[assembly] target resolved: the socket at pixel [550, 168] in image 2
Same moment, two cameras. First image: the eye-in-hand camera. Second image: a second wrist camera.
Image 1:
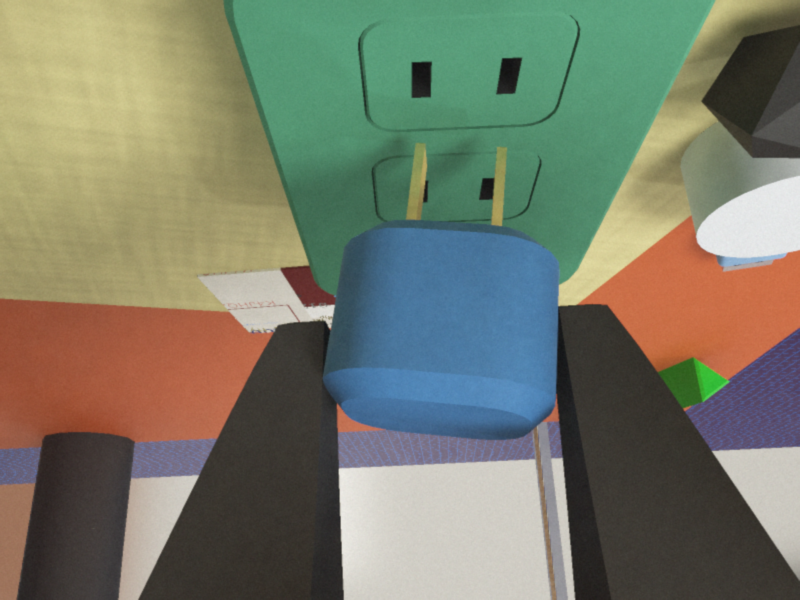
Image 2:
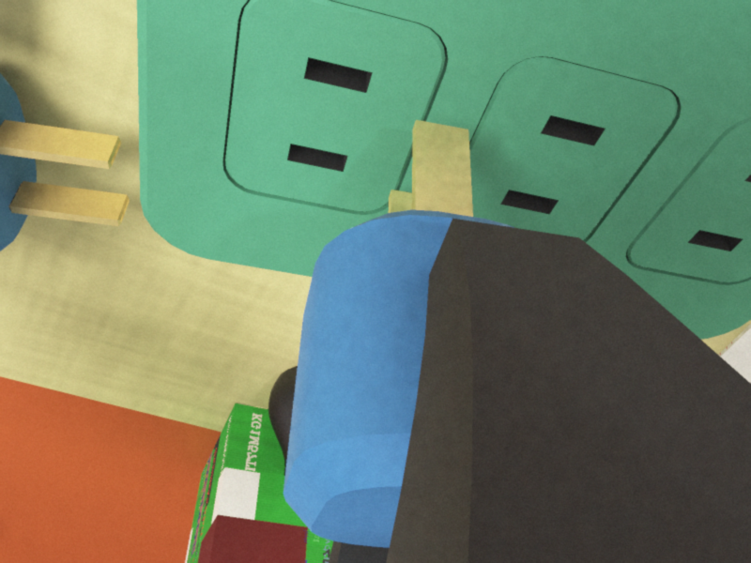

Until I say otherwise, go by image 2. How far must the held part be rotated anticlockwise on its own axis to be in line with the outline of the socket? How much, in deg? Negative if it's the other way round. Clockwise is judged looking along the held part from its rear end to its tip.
-3

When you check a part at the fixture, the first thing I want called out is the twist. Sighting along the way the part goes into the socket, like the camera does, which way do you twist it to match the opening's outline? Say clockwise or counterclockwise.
clockwise

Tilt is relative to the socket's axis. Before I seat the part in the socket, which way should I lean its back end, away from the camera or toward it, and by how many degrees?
Toward the camera, by 7 degrees.

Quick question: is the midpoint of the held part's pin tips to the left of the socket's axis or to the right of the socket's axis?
left

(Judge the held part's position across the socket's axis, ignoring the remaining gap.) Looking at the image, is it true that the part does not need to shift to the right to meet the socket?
No

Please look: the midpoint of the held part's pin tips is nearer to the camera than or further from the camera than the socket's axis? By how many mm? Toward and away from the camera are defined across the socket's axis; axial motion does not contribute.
nearer, 8.9 mm

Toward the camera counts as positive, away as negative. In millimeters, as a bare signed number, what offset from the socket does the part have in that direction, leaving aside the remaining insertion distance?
8.9

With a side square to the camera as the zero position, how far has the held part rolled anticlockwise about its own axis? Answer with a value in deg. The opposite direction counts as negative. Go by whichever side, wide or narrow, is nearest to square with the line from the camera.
-16

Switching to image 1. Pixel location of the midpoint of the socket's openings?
[454, 190]

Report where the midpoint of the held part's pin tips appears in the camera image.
[461, 155]

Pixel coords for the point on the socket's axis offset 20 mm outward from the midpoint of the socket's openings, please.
[461, 288]

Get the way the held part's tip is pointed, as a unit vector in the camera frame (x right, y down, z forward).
[0.11, -0.92, 0.38]

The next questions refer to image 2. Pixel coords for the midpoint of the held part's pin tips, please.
[426, 163]

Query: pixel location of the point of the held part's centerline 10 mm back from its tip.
[426, 227]

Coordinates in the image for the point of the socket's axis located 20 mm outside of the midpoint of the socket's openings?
[580, 281]

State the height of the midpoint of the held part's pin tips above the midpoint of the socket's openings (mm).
4.4 mm

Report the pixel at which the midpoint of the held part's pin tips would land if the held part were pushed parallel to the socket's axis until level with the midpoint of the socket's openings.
[424, 141]

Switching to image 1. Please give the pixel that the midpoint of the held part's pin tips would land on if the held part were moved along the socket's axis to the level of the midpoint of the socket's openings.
[459, 132]
